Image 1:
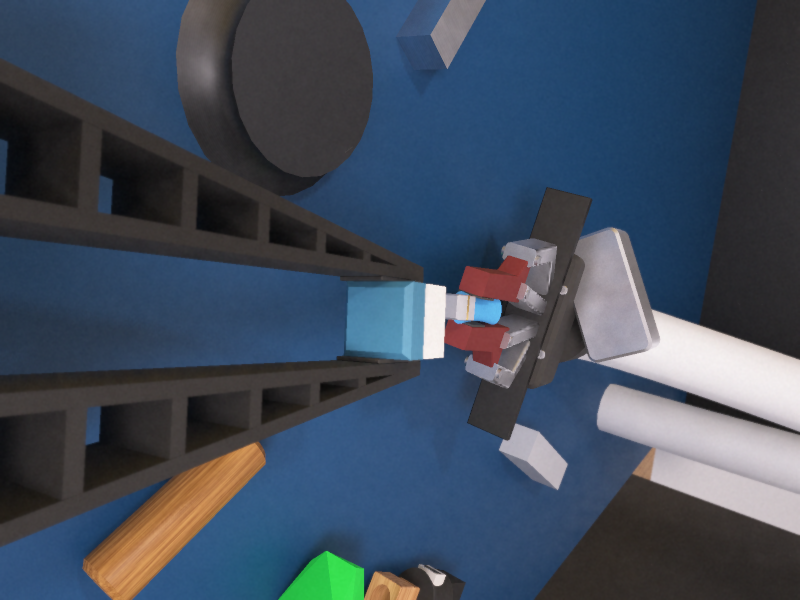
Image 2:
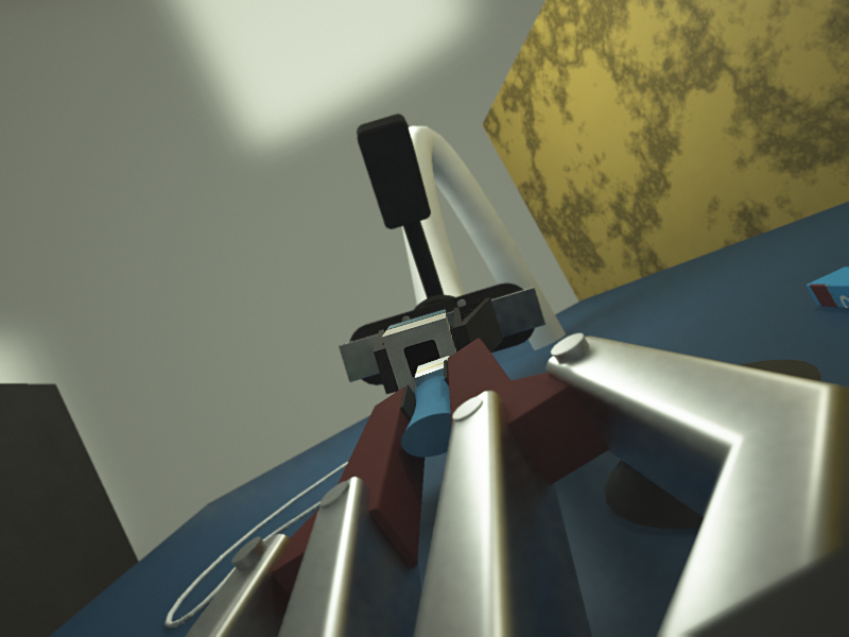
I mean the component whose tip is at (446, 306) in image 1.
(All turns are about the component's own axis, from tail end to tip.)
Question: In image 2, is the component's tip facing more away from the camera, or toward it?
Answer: Away
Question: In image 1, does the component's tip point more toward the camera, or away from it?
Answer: Toward
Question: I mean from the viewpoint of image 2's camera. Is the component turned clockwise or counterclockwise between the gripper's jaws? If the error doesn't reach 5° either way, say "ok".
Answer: Clockwise
